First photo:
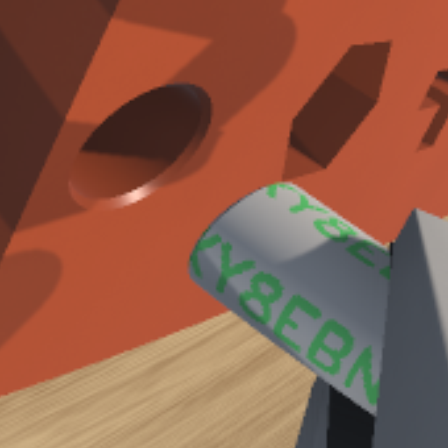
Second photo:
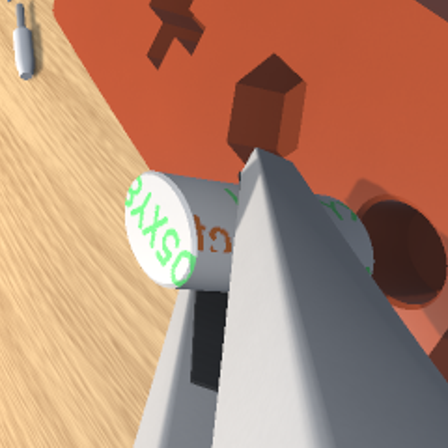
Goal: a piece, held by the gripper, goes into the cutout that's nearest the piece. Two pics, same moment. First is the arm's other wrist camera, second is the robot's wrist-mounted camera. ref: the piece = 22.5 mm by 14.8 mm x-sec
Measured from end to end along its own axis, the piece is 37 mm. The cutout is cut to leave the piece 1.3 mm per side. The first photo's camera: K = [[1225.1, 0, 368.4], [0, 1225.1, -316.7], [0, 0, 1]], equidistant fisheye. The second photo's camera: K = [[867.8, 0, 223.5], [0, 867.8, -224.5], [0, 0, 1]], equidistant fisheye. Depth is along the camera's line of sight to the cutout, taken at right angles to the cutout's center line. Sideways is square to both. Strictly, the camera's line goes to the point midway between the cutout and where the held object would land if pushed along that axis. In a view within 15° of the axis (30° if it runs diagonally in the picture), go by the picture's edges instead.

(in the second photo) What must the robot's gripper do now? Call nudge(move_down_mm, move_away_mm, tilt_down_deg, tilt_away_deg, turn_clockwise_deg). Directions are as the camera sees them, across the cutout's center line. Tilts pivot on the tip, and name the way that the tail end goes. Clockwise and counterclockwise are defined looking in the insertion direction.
nudge(0.9, 0.4, 0, 0, 0)
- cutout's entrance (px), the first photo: (144, 147)
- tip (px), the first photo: (244, 231)
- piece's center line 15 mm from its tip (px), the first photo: (343, 303)
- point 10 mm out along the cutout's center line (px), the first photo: (203, 193)
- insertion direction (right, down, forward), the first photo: [-0.79, -0.38, 0.49]
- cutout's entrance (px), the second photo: (397, 251)
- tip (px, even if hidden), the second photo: (334, 244)
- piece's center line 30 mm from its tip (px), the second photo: (193, 232)
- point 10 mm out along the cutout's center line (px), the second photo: (359, 250)
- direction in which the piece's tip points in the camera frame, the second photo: [0.79, 0.38, 0.49]
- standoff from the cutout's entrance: 0.0168 m
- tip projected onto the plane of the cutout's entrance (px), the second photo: (398, 246)
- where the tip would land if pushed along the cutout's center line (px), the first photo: (142, 153)
